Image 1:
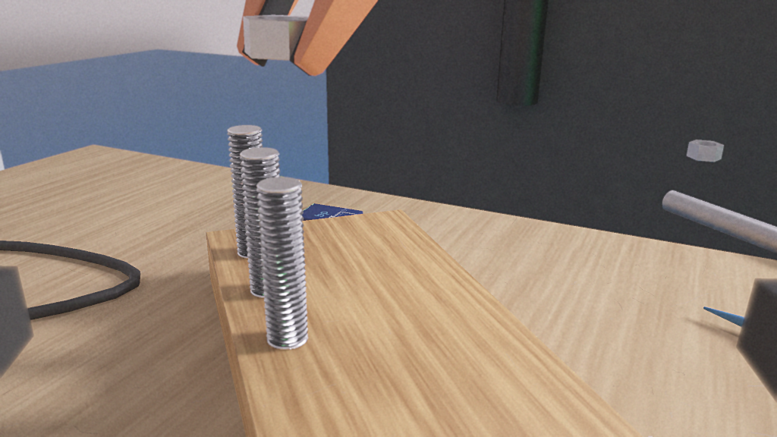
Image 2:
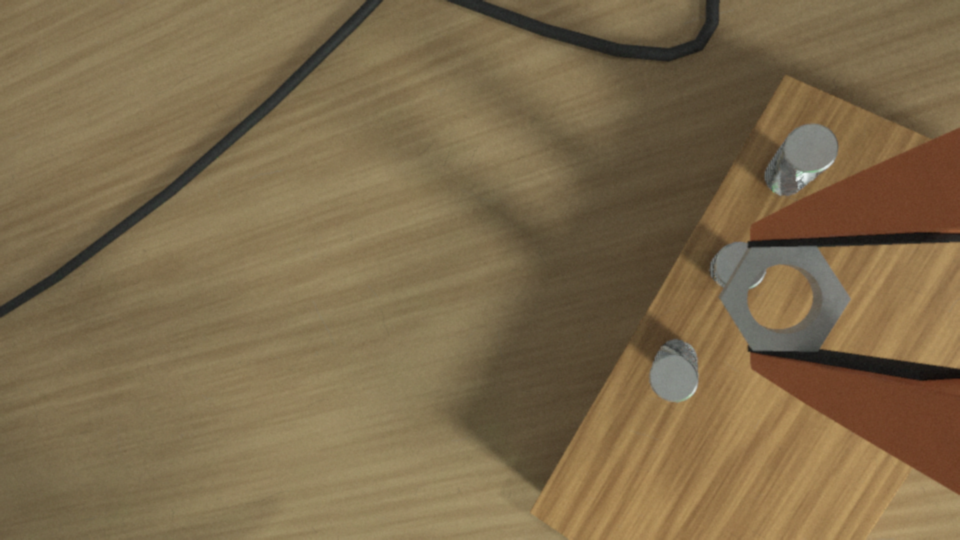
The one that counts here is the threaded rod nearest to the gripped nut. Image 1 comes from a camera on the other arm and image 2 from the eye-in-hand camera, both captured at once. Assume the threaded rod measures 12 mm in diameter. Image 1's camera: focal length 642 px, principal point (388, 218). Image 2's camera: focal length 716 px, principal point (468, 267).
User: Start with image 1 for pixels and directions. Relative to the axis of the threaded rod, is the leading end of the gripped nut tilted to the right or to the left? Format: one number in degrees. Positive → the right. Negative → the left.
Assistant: -1
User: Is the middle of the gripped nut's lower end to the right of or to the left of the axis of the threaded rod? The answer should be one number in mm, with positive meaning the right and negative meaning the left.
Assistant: 8.0
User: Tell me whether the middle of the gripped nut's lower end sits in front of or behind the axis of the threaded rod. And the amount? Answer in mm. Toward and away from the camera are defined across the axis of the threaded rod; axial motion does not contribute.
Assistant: 2.1 mm in front
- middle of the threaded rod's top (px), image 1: (259, 152)
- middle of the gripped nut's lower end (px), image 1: (281, 55)
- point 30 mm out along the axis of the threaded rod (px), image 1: (252, 51)
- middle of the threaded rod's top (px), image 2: (740, 266)
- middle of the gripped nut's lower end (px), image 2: (777, 296)
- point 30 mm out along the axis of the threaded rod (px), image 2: (750, 263)
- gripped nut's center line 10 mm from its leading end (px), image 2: (784, 298)
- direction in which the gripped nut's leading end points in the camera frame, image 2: [0.29, 0.00, 0.96]
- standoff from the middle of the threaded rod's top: 29.1 mm
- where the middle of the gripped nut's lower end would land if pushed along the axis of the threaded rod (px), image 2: (763, 294)
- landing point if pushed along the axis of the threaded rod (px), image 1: (286, 153)
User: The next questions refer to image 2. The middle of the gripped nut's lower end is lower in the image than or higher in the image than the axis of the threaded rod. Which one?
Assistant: lower
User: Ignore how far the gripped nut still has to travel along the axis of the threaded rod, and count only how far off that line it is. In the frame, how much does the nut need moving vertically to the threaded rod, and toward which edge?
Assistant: 6.7 mm, toward the top edge
